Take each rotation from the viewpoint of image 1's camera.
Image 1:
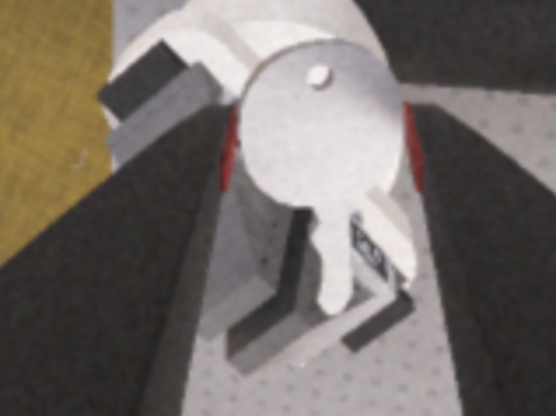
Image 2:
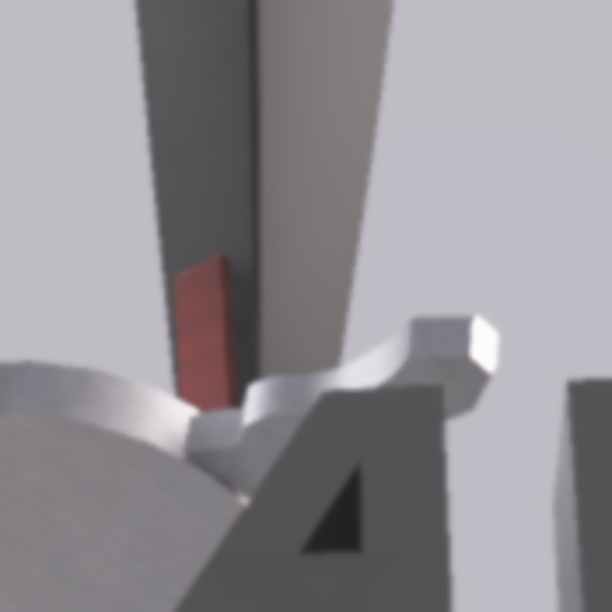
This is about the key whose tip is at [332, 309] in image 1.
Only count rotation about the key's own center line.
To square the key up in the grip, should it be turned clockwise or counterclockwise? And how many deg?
clockwise, 16°
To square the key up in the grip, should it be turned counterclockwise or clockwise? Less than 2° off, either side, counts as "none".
clockwise
